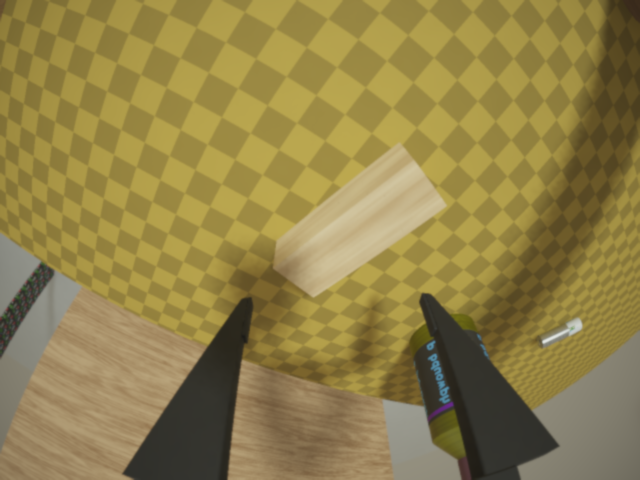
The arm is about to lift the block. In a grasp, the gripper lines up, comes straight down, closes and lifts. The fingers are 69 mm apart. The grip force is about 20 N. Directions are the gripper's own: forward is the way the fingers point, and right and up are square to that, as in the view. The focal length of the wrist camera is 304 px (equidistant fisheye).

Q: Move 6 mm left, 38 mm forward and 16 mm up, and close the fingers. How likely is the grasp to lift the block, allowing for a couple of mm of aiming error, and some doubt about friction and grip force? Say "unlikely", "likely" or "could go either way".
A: unlikely
